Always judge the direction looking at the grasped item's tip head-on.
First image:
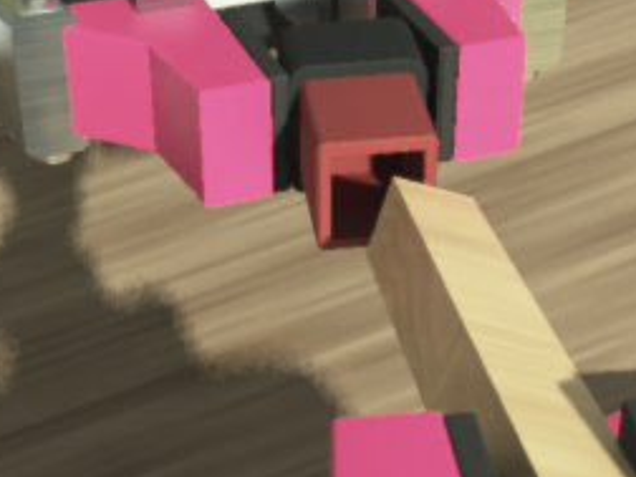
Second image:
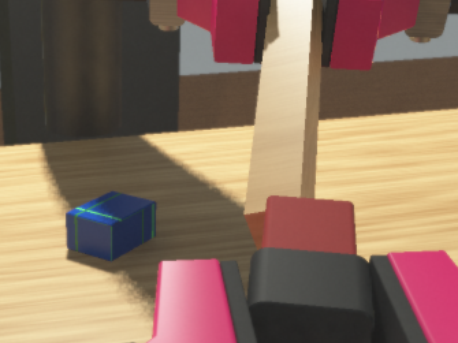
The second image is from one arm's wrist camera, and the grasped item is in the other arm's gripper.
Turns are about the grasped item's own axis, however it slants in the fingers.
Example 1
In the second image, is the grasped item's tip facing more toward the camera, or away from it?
Toward

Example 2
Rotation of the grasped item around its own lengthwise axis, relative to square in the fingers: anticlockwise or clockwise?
Anticlockwise
